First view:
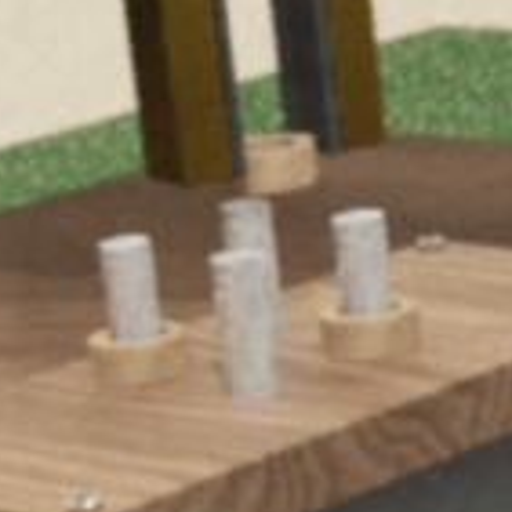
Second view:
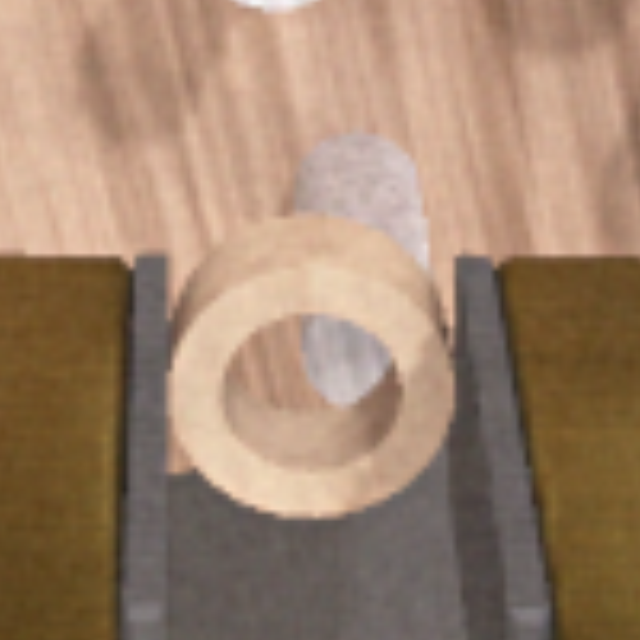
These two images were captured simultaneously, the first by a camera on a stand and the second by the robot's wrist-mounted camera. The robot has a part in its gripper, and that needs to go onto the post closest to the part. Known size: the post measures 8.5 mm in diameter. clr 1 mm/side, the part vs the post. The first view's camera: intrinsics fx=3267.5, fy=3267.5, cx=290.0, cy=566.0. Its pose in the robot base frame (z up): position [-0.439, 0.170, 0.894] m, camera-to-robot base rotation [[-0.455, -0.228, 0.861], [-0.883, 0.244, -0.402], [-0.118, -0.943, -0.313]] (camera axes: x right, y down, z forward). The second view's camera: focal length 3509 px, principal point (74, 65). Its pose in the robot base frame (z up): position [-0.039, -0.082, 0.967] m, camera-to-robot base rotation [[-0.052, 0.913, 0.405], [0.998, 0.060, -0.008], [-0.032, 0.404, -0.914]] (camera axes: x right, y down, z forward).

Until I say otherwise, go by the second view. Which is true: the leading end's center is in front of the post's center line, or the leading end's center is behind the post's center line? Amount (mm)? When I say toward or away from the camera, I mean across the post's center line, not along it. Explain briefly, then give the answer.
The second view: leading end at (308, 336), post at (371, 353)
The first view: leading end at (270, 184), post at (244, 204)
Let g be the gap along the axis, d the offset away from the second view's camera, and s the offset to the right in the second view
s ≈ -3.8 mm
In the second view it looks -1.3 mm out along the axis: 0.48 g + 0.88 d + 0.02 s = -1.3
In the first view it looks 2.8 mm out along the axis: 0.98 g + 0.17 d - 0.11 s = 2.8
Solving: g = 3.0 mm, d = -3.0 mm
Answer: in front, 3.0 mm
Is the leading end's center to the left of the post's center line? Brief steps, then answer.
Leading end at (308, 336), post at (371, 353)
Gap along the axis ≈ 3.0 mm
Pushed straight on, it lands at (306, 313)
Its miss has a component of 62.0 px to the left
Scale that way ≈ 16.46 px/mm
Offset = 62.0 / 16.46 = 3.8 mm
Answer: yes
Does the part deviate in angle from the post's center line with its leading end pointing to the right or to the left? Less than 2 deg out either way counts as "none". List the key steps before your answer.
Leading end at (308, 336)
10 mm back along its center line: (313, 419)
If it were straight, that would be at (313, 419)
The difference has a component of 0.0 px to the left
At about 17.46 px/mm, that's 0.0 / 17.46 = 0.0 mm
Its rear end leans asin(0.0 / 10) = 0° that way
Answer: none
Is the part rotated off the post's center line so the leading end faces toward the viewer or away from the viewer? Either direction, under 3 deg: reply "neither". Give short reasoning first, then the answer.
Leading end at (308, 336)
10 mm back along its center line: (313, 419)
If it were straight, that would be at (313, 419)
The difference has a component of 0.0 px away from the viewer
At about 15.24 px/mm, that's 0.0 / 15.24 = 0.0 mm
Its rear end leans asin(0.0 / 10) = 0° that way
Answer: neither
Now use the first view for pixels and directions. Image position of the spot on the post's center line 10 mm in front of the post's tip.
(237, 147)
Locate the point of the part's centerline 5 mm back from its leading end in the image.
(267, 156)
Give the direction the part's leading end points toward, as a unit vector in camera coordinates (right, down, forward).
[0.12, 0.94, 0.31]
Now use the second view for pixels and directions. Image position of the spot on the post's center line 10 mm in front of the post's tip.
(379, 434)
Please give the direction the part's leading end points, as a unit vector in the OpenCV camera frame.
[0.03, -0.40, 0.91]
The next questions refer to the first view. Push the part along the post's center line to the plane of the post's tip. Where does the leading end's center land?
(272, 201)
